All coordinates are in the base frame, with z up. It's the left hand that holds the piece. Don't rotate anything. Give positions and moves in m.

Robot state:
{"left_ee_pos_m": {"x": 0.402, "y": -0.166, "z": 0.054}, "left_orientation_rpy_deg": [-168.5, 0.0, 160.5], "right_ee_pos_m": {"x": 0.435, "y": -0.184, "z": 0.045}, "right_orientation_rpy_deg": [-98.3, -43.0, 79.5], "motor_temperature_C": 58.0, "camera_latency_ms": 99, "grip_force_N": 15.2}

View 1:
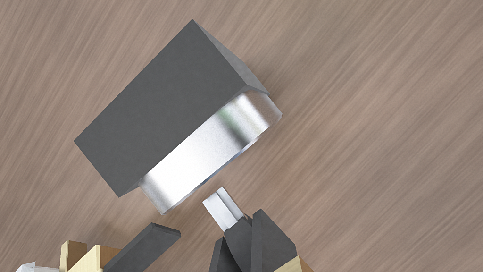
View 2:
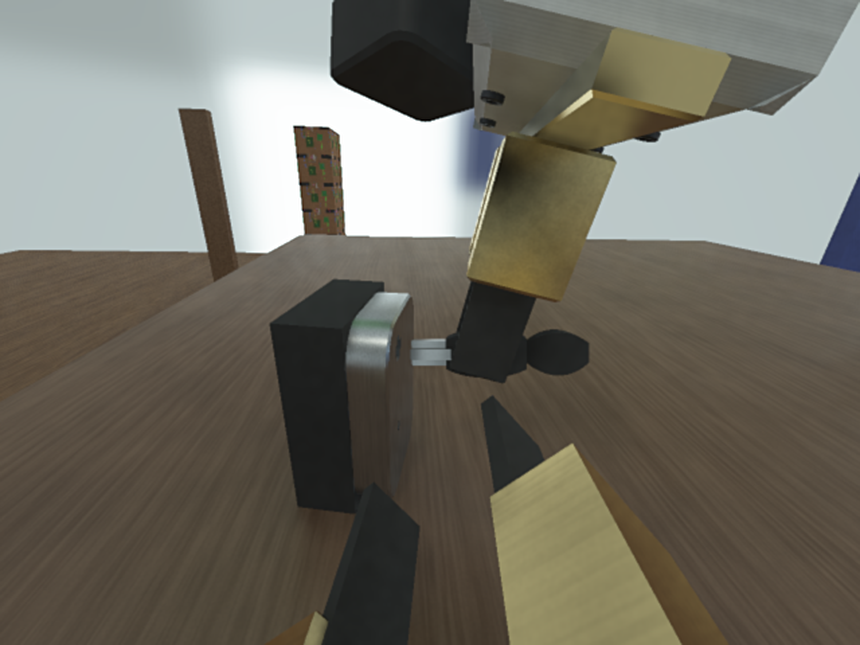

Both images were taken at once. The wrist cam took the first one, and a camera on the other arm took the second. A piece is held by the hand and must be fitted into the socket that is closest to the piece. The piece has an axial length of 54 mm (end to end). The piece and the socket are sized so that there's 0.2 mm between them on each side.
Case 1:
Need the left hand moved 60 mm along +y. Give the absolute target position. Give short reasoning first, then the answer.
Now at {"x": 0.402, "y": -0.166, "z": 0.054}
Move by {"x": 0.000, "y": 0.060, "z": 0.000}
x: 0.402 + 0.000 = 0.402
y: -0.166 + 0.060 = -0.106
z: 0.054 + 0.000 = 0.054
Final answer: {"x": 0.402, "y": -0.106, "z": 0.054}
